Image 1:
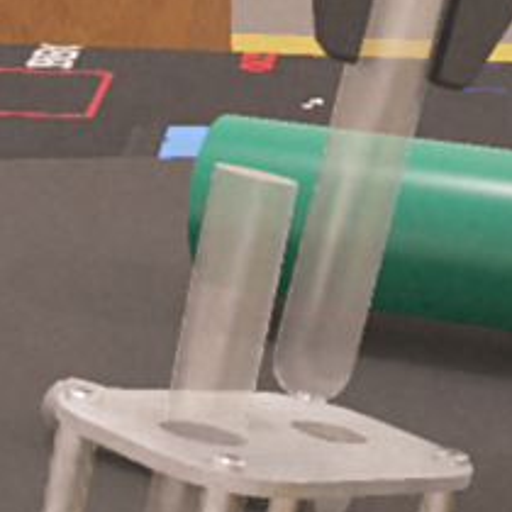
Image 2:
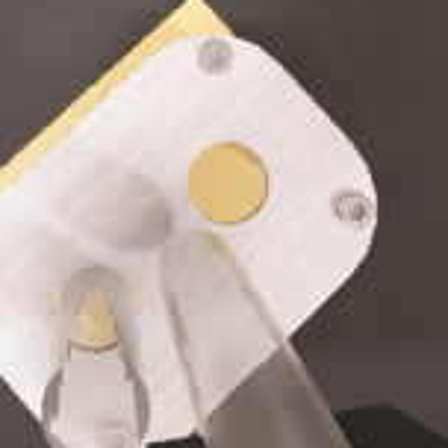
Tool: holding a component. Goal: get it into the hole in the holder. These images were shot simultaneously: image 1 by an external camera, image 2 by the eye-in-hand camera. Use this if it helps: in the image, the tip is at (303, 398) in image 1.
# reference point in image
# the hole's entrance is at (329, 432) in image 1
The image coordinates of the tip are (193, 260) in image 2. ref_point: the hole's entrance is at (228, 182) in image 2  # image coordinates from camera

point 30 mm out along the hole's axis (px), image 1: (381, 200)
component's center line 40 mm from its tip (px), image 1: (386, 74)
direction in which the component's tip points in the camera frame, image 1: [-0.27, 0.90, 0.34]
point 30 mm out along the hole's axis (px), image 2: (277, 231)
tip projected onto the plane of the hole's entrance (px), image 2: (188, 250)
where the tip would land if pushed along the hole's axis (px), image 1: (294, 438)
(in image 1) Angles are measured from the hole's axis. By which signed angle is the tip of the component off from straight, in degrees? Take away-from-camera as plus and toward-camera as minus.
+4°
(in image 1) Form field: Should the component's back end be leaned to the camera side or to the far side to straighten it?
The back end should be leaned 4° to the far side.
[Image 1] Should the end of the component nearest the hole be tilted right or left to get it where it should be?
right
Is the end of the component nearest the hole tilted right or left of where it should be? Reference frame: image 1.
left
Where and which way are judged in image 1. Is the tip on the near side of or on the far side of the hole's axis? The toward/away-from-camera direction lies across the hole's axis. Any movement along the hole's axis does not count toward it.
near side
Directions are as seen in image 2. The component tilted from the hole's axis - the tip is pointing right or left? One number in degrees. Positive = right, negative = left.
-1
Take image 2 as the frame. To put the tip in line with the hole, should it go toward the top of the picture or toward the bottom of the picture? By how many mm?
up, 8.1 mm
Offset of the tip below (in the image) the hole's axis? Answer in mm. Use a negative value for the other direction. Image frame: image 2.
+8.1
